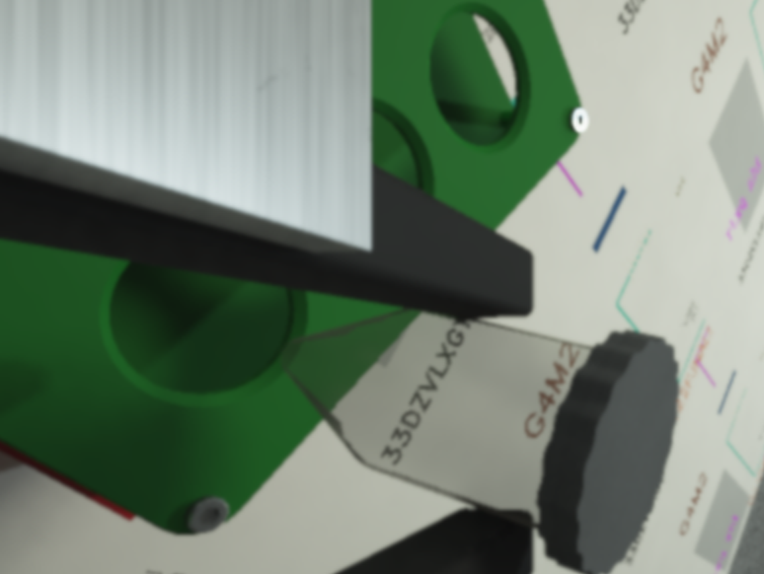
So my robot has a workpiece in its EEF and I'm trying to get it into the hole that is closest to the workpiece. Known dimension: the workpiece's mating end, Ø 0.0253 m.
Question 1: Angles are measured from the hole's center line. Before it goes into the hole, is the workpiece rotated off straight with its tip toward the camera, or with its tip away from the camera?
It's rotated with its tip toward the camera.
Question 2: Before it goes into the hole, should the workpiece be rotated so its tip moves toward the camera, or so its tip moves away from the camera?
It should be rotated so its tip moves away from the camera.
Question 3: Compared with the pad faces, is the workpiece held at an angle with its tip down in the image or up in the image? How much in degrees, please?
Up, 13°
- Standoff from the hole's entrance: 1.88 cm
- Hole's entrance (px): [217, 316]
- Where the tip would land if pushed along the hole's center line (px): [238, 336]
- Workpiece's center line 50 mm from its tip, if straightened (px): [532, 435]
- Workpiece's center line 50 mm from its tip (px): [569, 436]
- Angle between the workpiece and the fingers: 79°
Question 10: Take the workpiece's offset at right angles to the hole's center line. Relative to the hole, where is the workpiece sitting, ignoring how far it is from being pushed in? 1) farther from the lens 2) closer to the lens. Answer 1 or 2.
1
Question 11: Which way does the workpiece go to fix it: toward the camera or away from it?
Toward the camera, 4.5 mm.
